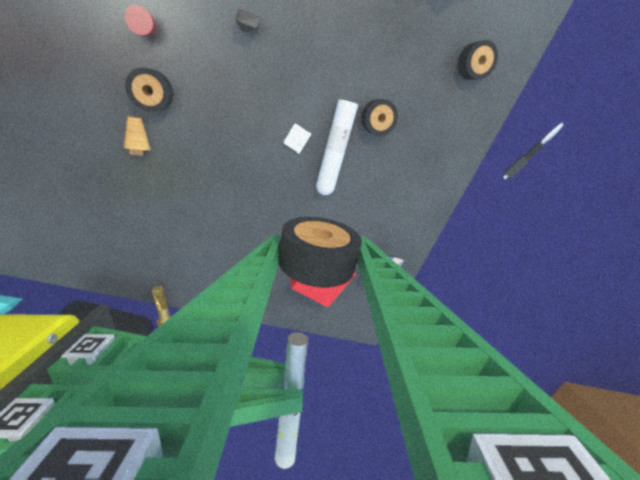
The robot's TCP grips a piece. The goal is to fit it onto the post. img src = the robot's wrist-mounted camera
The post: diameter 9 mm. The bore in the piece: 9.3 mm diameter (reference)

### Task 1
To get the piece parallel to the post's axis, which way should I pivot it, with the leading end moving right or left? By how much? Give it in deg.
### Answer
right, 3.4 degrees
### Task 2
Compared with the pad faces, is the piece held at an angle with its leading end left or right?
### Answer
left
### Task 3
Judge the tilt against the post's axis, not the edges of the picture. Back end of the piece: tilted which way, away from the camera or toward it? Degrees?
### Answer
Toward the camera, 5.0°
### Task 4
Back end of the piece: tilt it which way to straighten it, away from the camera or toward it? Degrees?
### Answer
Away from the camera, 5.0°
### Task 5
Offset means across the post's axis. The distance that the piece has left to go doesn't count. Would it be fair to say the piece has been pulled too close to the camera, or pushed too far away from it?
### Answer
pushed
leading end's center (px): (316, 265)
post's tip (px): (298, 339)
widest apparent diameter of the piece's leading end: 77 px
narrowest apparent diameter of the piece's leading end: 40 px
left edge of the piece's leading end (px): (278, 259)
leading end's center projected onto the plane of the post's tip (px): (310, 312)
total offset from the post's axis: 21.3 mm
